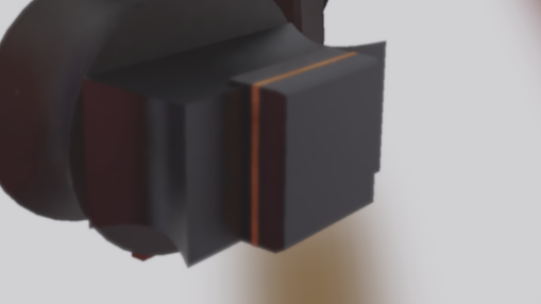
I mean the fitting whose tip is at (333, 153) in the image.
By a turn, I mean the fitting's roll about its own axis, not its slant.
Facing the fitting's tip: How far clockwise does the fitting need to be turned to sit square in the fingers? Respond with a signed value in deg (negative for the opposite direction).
-4.3
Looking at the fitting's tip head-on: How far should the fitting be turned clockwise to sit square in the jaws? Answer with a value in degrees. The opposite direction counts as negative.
-4.3
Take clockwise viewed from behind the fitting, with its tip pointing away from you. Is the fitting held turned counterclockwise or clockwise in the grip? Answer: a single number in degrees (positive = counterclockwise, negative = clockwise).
+4.3
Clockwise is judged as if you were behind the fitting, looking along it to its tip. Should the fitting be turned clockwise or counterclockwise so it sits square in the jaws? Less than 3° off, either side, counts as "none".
Clockwise
